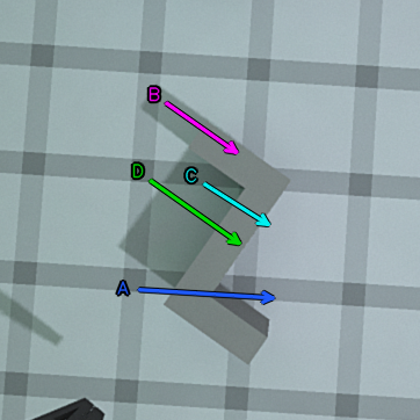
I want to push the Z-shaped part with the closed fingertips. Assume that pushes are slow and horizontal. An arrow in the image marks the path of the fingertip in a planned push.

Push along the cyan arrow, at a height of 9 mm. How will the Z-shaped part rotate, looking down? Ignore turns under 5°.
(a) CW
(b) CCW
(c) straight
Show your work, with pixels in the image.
The push goes from [204, 184] to [267, 224].
In the image, it goes mostly right.
The center of mass is at [231, 239].
The push's line passes above the center of mass.
Pushing right, above the center of mass, turns it clockwise.
Answer: a
